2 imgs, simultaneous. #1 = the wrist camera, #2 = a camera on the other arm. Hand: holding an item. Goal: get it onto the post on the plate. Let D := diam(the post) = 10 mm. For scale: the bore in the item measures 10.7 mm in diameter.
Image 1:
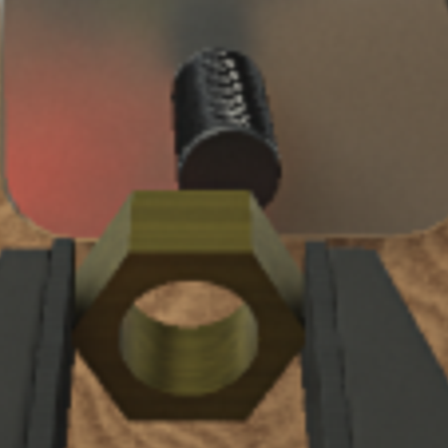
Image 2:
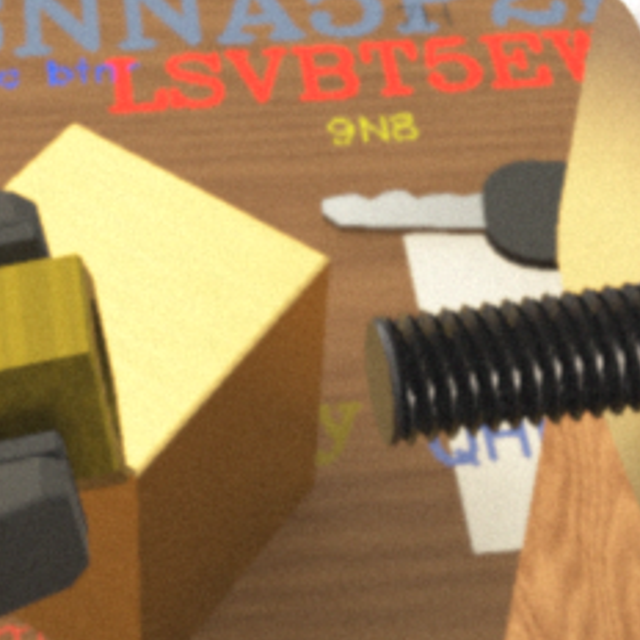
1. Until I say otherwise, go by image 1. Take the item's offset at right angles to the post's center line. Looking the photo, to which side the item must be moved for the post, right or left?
Right
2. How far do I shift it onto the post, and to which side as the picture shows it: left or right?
4.3 mm to the right
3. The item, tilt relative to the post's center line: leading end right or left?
Right
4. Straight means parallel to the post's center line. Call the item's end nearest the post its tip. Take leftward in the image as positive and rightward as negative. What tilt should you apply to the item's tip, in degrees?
3°
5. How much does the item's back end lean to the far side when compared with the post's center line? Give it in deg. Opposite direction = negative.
8
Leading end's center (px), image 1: (189, 272)
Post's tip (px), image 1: (229, 175)
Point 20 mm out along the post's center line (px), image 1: (243, 277)
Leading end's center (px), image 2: (105, 368)
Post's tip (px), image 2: (378, 382)
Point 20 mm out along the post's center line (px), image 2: (111, 419)
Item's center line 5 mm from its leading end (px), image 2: (39, 382)
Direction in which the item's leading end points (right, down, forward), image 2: [0.98, -0.19, 0.04]
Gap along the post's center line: 19.8 mm
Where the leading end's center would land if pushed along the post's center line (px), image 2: (365, 333)
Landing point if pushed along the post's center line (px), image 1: (182, 172)
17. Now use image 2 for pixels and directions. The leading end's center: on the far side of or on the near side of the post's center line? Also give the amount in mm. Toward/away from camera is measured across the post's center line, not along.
Far side, 2.4 mm
